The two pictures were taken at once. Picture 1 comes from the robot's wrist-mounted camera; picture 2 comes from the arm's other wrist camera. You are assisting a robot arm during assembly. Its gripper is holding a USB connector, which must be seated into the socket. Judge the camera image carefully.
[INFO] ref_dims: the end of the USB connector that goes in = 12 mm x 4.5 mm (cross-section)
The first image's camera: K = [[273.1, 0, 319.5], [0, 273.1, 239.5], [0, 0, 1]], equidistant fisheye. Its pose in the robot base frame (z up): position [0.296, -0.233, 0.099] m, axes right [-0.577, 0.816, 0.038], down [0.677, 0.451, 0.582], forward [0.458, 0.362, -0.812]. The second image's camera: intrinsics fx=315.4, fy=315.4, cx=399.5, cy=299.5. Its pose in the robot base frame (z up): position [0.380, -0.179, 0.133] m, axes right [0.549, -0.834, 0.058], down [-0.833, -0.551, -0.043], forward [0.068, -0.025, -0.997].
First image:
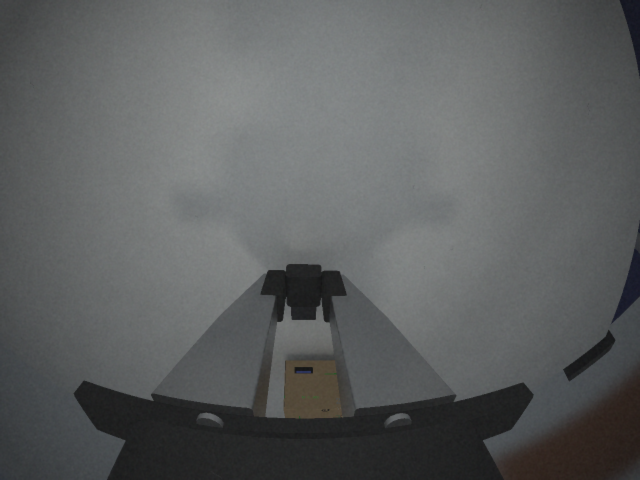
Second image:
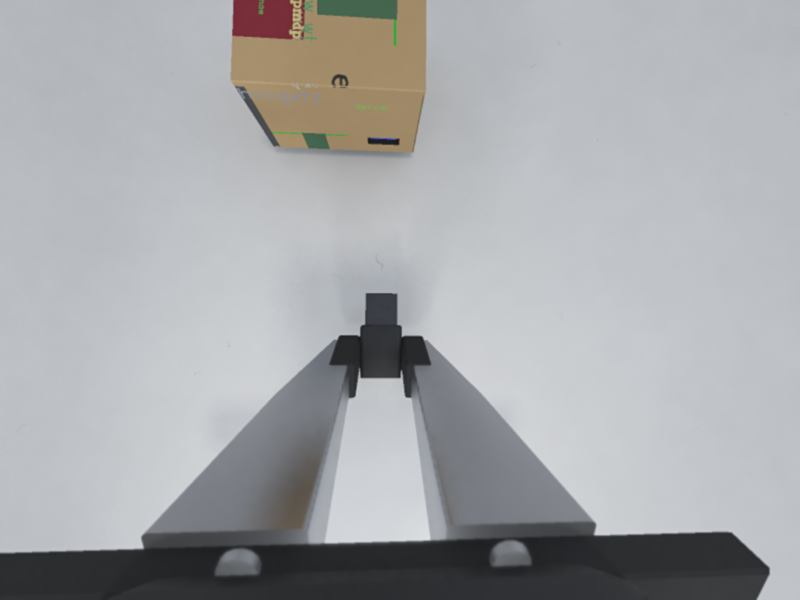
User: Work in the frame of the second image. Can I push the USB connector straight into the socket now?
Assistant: Yes. It's lined up and straight, so guide it straight in.
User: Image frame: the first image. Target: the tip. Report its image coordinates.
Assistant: (303, 316)
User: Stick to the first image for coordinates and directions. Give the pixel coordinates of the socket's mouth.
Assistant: (303, 370)
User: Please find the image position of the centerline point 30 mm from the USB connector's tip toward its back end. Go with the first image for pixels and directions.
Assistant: (303, 272)
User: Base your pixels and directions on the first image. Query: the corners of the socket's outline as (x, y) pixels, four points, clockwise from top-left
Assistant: (294, 367), (313, 367), (313, 373), (294, 373)
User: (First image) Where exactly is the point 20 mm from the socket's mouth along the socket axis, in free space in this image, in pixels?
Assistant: (303, 355)
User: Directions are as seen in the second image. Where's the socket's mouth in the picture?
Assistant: (383, 141)
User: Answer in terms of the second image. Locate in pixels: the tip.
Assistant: (381, 293)
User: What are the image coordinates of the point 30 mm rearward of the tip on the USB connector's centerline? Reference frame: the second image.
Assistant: (380, 373)
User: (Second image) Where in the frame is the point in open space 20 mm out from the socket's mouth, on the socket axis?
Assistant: (382, 192)
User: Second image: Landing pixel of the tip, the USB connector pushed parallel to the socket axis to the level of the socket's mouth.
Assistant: (383, 141)
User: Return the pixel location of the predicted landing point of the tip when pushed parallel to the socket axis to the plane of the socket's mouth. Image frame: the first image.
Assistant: (303, 370)
